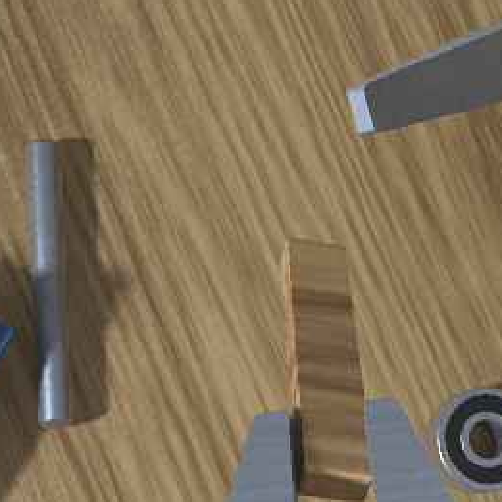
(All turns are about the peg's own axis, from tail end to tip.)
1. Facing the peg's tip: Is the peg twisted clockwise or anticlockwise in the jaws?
anticlockwise

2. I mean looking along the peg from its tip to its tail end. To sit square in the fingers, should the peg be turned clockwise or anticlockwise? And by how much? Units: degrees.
20° clockwise

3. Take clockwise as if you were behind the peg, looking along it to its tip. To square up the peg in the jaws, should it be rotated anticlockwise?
yes
